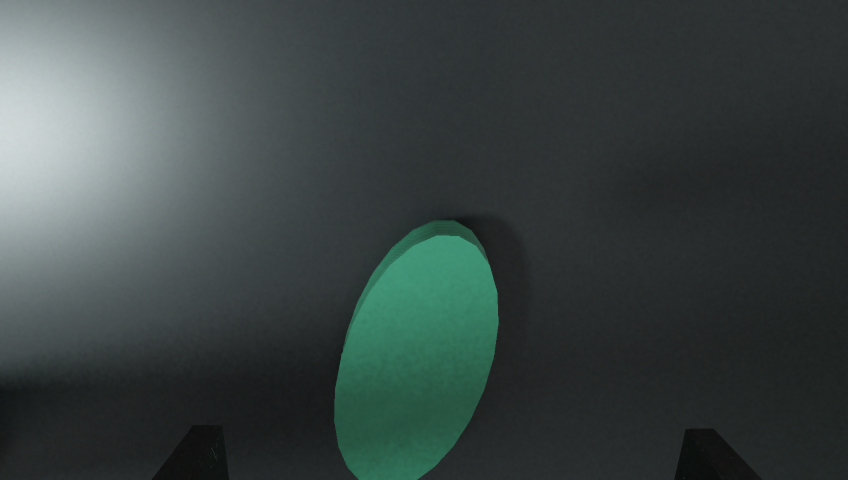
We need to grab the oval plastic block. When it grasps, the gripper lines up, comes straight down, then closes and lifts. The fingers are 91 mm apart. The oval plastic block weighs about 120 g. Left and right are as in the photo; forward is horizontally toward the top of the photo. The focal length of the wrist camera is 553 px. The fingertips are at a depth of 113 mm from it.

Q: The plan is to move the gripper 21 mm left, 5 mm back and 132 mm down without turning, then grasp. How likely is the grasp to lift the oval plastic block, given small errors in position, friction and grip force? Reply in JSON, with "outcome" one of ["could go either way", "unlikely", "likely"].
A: {"outcome": "unlikely"}

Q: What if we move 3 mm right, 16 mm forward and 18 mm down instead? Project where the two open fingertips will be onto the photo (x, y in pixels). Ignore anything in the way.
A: (258, 356) and (663, 360)

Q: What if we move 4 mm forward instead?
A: (225, 453) and (678, 456)

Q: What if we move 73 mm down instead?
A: (298, 306) and (575, 309)

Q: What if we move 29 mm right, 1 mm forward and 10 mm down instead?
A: (377, 432) and (785, 435)
